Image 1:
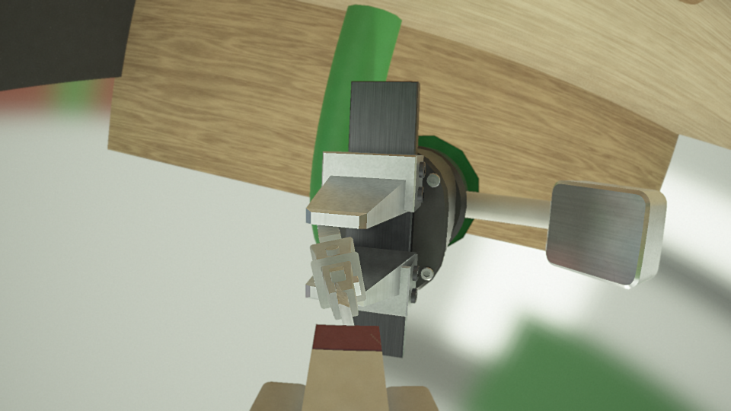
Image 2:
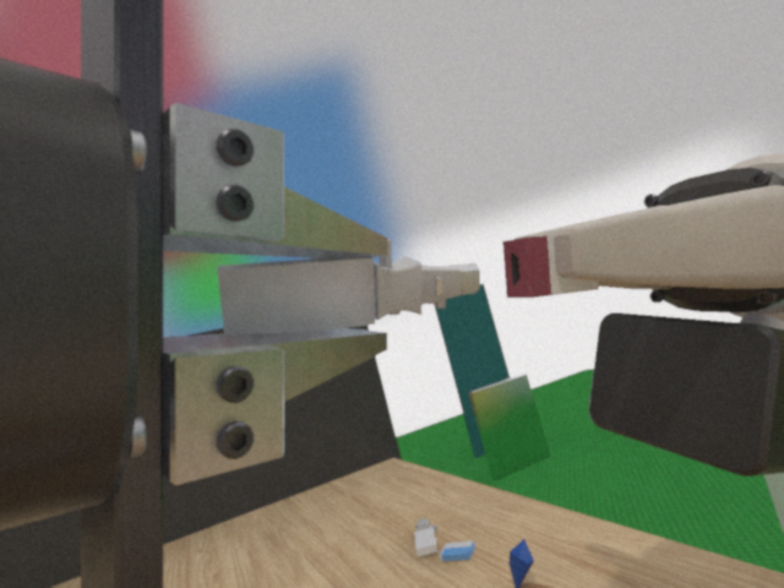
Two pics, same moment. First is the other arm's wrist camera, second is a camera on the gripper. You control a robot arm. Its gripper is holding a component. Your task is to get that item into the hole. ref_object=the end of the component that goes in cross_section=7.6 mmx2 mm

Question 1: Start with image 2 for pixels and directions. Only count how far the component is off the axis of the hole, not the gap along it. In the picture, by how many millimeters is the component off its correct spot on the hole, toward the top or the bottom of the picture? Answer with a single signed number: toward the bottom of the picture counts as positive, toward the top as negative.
+1.6 mm

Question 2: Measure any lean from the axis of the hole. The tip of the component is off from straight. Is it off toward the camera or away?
toward

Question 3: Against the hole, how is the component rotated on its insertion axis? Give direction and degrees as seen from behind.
Clockwise 11.9°

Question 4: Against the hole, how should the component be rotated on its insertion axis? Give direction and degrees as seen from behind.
Anticlockwise 11.9°
